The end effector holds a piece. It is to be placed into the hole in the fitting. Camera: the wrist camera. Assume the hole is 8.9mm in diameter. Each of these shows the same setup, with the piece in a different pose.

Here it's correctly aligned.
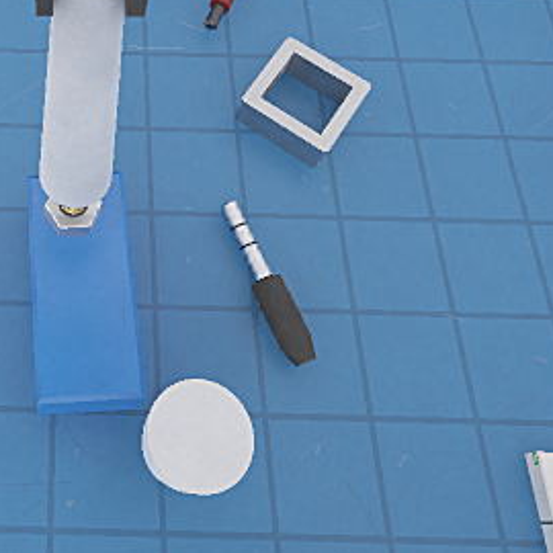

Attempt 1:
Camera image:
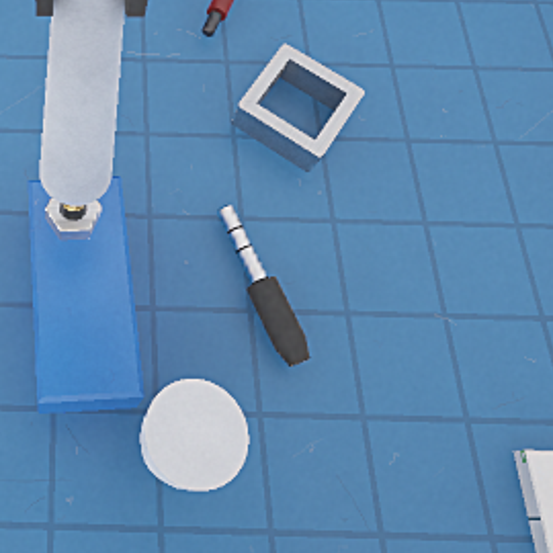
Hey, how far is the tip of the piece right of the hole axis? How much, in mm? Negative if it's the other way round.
-0.1

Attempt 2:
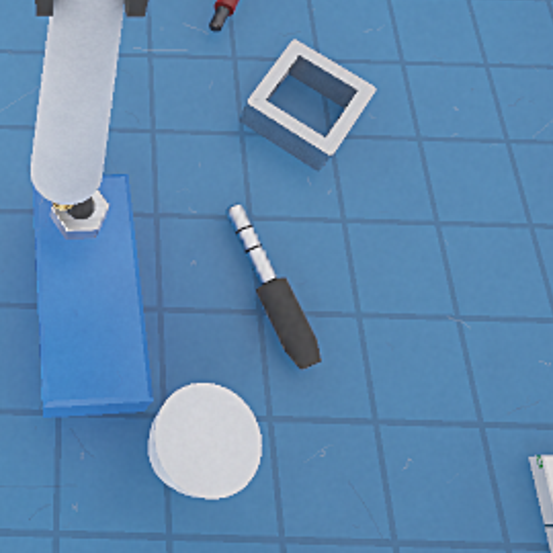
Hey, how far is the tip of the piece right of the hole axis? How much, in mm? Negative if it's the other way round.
-5.7

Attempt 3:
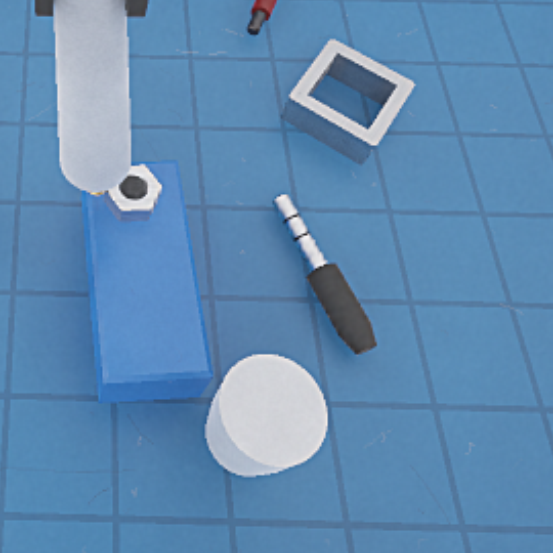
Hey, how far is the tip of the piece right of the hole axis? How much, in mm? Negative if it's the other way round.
-12.0

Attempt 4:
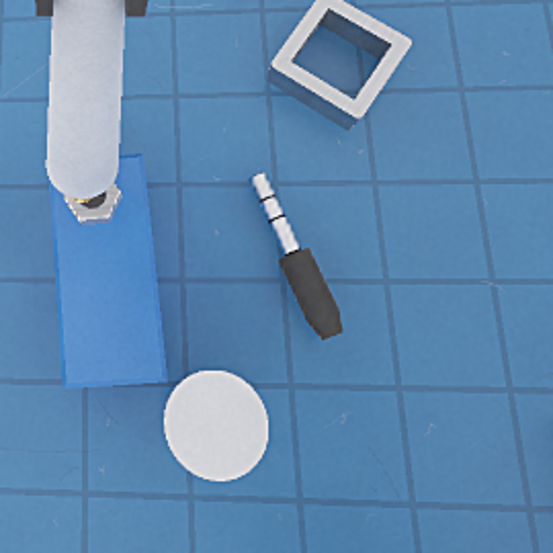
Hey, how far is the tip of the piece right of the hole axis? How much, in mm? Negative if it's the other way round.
-3.3
